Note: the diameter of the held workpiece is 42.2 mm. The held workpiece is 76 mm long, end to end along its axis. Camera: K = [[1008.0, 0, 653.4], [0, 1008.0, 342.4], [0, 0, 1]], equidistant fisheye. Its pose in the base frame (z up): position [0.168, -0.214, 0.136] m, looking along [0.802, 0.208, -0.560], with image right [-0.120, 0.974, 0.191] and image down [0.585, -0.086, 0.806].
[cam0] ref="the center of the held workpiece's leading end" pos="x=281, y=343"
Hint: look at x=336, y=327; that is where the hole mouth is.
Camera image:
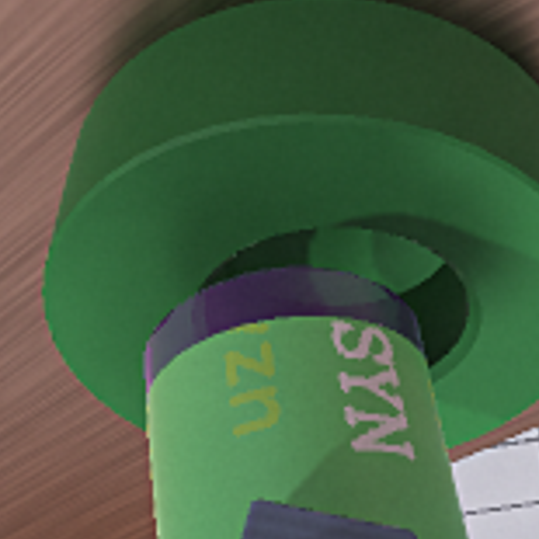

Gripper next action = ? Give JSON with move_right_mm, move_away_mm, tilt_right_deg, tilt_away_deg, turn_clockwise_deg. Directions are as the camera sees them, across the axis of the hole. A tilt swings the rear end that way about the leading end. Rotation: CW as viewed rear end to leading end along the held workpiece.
{"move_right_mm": 9.0, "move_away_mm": 15.3, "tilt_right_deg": -8, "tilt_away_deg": -4, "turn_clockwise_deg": 0}
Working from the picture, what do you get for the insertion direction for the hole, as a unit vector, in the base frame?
[0.00, 0.00, -1.00]
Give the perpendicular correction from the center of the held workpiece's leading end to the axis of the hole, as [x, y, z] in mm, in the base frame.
[16.5, 6.4, 0.0]
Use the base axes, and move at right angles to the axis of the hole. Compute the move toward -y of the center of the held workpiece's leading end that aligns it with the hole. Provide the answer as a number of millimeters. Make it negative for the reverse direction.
-6
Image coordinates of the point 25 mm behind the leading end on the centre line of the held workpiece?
x=304, y=494
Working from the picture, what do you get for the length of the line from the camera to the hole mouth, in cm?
17.6 cm
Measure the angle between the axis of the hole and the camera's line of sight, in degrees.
53 deg
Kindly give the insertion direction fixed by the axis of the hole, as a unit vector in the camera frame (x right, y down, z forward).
[-0.19, -0.81, 0.56]
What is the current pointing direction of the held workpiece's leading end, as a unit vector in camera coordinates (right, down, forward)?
[-0.30, -0.83, 0.46]
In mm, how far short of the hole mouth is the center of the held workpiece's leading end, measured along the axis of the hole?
15 mm
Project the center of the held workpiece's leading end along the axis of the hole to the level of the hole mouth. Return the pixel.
x=284, y=268
